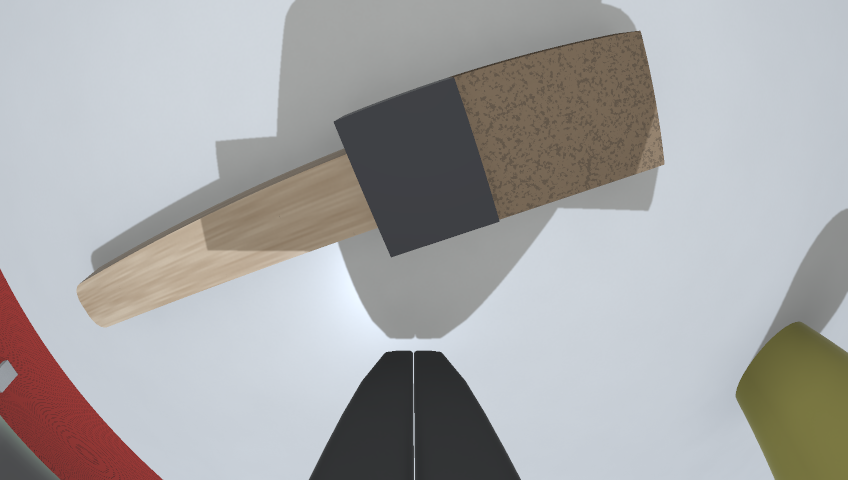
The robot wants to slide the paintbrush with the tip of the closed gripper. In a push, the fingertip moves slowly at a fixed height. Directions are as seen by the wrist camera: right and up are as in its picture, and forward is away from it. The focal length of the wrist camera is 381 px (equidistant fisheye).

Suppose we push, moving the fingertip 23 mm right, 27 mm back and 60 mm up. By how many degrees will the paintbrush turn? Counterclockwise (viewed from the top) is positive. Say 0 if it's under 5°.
14

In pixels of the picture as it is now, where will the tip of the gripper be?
[512, 124]

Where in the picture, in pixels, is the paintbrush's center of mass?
[336, 195]

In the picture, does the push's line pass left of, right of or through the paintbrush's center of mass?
Right of it

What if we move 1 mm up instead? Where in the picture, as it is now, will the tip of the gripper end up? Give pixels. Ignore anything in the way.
[413, 353]

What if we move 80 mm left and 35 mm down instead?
[193, 430]

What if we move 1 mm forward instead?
[413, 355]

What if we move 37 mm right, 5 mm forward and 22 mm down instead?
[526, 410]

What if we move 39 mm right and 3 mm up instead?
[544, 344]

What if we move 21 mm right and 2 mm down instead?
[484, 361]
